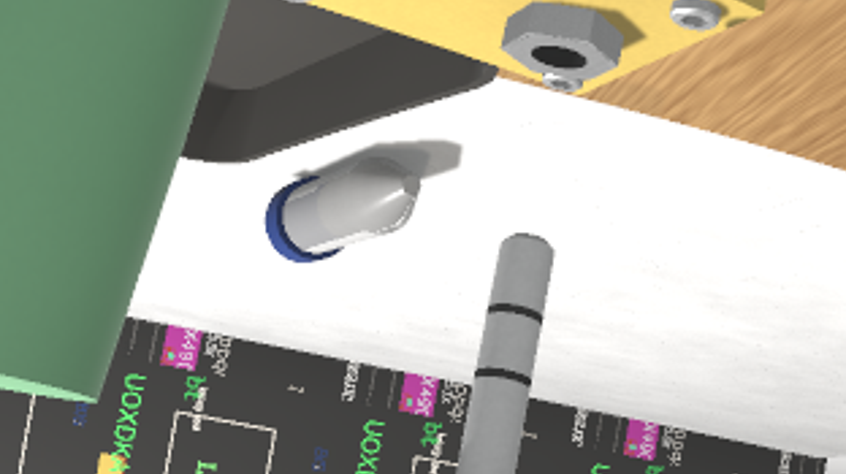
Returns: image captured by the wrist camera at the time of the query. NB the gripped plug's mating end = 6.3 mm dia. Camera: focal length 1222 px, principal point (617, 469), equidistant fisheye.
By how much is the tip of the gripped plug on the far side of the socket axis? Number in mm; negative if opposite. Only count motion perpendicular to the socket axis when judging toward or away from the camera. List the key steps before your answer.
Leading end at (529, 240), socket at (559, 57)
Gap along the axis ≈ 23.7 mm
Pushed straight in, it lands at (565, 53)
Its miss has a component of 4.5 px to the near side
Scale that way ≈ 3.1 px/mm
Offset = 4.5 / 3.1 = 1.5 mm
Answer: -1.5
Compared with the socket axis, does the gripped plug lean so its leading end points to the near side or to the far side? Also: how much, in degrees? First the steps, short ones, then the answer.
If it were straight, the gripped plug would be seen about 77° from end-on
It's seen about 68° from end-on
Its back end leans 77 - 68 = 9° to the near side, so its leading end points to the far side
Answer: far side, 9 deg
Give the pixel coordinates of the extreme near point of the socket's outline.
(561, 46)
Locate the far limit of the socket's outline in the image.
(557, 67)
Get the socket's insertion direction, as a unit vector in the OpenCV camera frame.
[0.17, -0.98, 0.06]
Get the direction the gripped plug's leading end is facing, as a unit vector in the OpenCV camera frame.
[0.15, -0.97, 0.20]
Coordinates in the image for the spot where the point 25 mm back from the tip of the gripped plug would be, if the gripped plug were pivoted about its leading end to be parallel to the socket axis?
(489, 454)
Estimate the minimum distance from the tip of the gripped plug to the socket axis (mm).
1.6 mm
